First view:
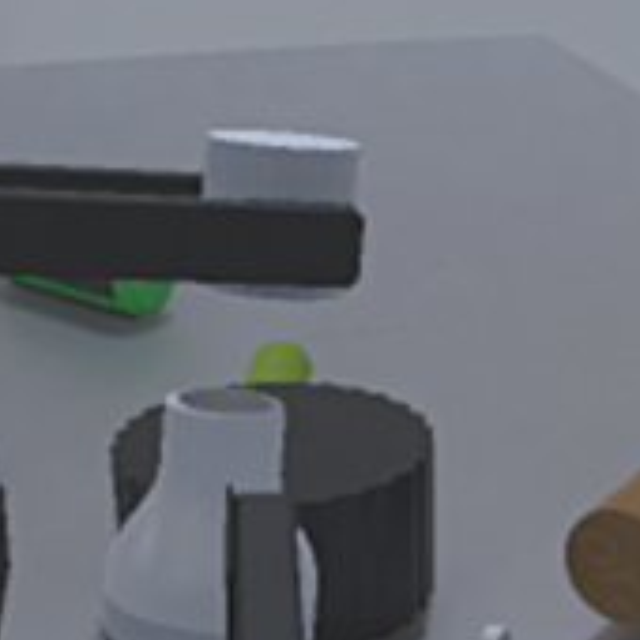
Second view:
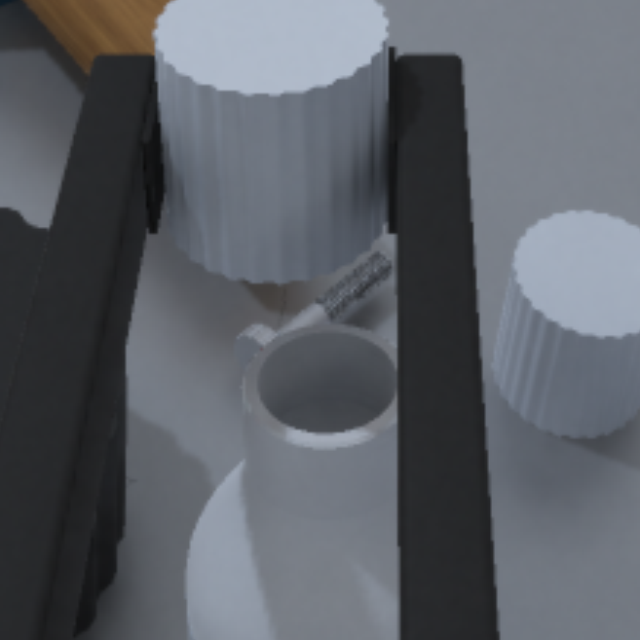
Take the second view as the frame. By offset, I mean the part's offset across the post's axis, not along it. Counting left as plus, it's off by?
4 mm
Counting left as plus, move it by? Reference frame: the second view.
-4 mm
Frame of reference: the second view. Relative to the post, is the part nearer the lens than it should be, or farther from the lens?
Farther
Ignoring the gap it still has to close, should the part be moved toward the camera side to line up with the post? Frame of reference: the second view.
Yes
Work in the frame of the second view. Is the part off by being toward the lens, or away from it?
Away from the lens, 7 mm.
